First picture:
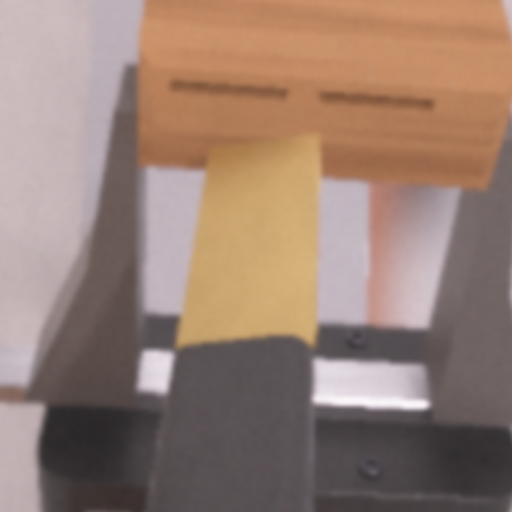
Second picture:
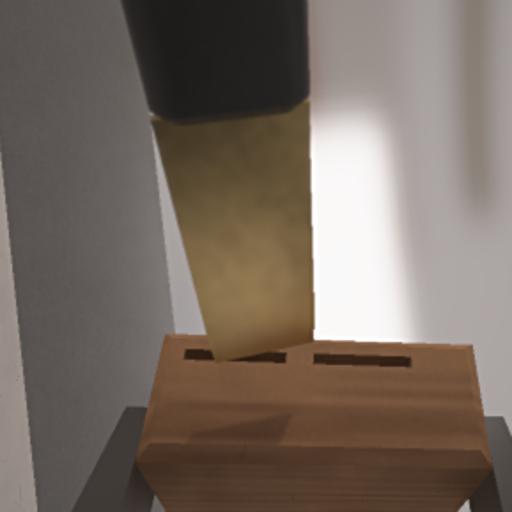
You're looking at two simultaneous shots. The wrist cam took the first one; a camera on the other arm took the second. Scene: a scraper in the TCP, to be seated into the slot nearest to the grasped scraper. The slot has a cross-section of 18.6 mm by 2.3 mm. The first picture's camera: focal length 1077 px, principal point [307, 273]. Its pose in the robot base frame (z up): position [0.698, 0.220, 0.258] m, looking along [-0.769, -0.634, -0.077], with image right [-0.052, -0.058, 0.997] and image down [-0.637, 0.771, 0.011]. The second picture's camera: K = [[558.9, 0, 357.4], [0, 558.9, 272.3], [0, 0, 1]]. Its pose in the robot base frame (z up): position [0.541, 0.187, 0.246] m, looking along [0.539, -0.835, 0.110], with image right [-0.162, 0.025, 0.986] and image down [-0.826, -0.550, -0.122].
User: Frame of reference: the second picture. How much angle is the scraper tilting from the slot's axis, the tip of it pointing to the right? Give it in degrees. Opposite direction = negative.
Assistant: 2

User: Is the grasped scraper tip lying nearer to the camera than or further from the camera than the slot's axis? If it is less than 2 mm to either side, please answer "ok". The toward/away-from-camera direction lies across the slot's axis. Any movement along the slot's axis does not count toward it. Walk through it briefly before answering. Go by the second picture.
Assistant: The second picture: tip at [265, 351], slot at [235, 355]
The first picture: tip at [265, 141], slot at [228, 90]
Let g be the gap along the axis, d the offset away from the second picture's camera, and s the offset to the right in the second picture
s ≈ 5.3 mm
In the second picture it looks -0.1 mm out along the axis: 0.5 g + 0.86 d - 0.04 s = -0.1
In the first picture it looks 7.5 mm out along the axis: 0.6 g - 0.79 d - 0.16 s = 7.5
Solving: g = 8.0 mm, d = -4.5 mm
Answer: Nearer

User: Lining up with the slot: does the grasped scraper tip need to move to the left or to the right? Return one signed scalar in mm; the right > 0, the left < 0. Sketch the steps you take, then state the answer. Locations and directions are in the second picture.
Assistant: Tip at [265, 351], slot at [235, 355]
Gap along the axis ≈ 8.0 mm
Pushed straight in, it lands at [267, 373]
Its miss has a component of 29.5 px to the right
Scale that way ≈ 5.58 px/mm
Offset = 29.5 / 5.58 = 5.3 mm
Answer: -5.3

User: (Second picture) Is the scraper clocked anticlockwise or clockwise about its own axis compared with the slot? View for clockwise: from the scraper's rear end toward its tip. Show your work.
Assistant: Across its tip, its midline runs from [215, 362] to [314, 340]
Matched to the slot, that would run from [215, 350] to [315, 351]
So it's rolled about 16° anticlockwise
Answer: Anticlockwise
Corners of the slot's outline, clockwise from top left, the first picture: [168, 79], [288, 88], [286, 100], [168, 91]
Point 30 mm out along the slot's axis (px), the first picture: [221, 222]
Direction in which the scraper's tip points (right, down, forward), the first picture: [0.02, -0.65, 0.76]
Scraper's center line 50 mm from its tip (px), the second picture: [227, 73]
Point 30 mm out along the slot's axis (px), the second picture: [219, 250]
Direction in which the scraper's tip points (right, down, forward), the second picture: [-0.04, 0.69, 0.73]
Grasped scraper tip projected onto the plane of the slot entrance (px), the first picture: [265, 110]
